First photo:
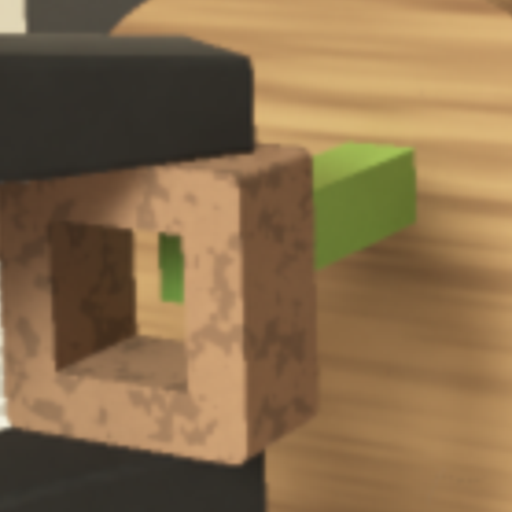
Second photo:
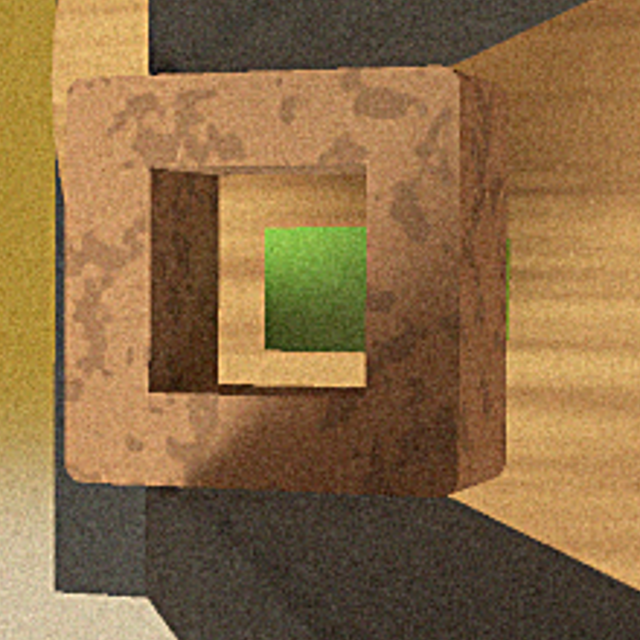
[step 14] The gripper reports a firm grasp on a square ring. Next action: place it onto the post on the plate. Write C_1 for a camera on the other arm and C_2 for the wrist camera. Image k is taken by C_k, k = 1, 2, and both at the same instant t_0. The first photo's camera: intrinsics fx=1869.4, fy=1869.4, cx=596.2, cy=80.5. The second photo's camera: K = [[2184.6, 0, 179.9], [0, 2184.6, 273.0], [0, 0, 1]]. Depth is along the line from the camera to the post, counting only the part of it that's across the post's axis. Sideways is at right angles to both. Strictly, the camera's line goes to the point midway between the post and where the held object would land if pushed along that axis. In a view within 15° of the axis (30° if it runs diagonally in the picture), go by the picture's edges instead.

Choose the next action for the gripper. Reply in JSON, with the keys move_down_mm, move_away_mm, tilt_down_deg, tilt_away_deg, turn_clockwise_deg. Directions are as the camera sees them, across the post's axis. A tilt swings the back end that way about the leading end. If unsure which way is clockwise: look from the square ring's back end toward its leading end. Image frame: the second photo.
{"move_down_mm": 0.7, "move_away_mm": -0.3, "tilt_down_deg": 0, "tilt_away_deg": 0, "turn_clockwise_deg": 0}

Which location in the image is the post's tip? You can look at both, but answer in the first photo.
(196, 263)

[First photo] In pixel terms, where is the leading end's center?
(197, 270)

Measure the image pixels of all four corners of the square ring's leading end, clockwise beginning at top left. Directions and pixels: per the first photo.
(78, 124), (314, 147), (320, 420), (90, 384)

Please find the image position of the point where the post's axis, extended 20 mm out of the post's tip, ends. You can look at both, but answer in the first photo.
(72, 317)

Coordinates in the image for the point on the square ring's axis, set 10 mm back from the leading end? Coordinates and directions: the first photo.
(138, 296)

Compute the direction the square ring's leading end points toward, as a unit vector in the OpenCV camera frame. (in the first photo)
[0.38, -0.16, 0.91]

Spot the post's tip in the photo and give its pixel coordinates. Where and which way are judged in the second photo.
(323, 289)

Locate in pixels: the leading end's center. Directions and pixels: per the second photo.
(318, 280)

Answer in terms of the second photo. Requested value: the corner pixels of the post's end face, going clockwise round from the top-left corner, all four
(265, 227), (383, 227), (383, 353), (264, 350)

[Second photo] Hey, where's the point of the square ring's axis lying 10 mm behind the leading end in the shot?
(272, 280)

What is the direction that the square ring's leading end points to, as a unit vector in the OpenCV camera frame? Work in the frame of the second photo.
[0.37, 0.00, 0.93]

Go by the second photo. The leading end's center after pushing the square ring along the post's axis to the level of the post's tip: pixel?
(319, 280)

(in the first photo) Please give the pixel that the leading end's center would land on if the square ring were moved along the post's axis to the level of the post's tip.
(199, 270)
